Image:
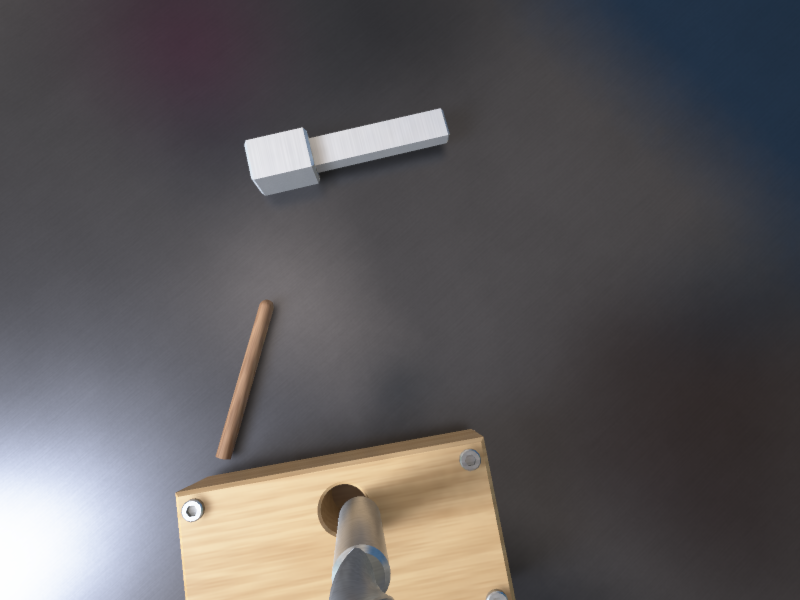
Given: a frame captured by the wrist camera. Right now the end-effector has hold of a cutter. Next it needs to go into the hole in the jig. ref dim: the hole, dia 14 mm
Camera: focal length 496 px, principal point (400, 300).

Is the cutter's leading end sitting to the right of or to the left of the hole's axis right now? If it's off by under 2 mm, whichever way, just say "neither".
right

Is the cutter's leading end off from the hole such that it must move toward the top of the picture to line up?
yes

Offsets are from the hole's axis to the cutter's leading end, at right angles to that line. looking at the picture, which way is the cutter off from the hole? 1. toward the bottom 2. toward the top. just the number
1

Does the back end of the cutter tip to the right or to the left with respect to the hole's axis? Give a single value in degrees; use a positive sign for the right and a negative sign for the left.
+5

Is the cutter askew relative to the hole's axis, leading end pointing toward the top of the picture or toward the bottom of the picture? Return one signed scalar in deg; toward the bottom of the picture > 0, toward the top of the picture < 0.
0
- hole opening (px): (344, 509)
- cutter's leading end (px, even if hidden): (359, 517)
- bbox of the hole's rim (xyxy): [320, 484, 368, 535]
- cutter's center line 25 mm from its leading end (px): (360, 545)
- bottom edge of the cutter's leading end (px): (359, 534)
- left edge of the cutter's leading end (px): (343, 517)
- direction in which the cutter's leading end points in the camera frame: [-0.09, 0.16, 0.98]

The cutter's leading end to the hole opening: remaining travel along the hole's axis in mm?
Can't tell exactly from nearly end-on: roughly 0 to 4 mm. A look from the side would settle it.
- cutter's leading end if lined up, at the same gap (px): (343, 511)
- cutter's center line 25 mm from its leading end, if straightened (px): (351, 545)
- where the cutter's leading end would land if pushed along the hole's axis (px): (360, 515)
